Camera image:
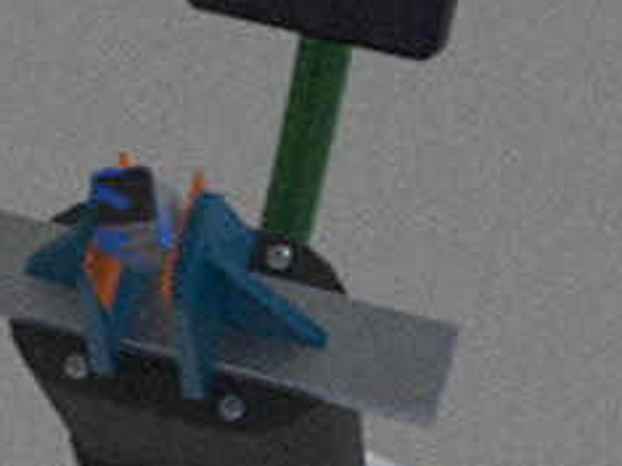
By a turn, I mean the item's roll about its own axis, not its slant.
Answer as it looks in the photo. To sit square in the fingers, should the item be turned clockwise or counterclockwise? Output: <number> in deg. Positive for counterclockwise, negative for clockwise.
-19.8
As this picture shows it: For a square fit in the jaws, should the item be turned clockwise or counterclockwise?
Clockwise
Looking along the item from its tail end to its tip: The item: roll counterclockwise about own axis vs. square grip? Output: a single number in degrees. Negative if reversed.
-19.8
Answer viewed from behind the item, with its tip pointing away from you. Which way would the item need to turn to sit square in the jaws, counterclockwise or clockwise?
Counterclockwise
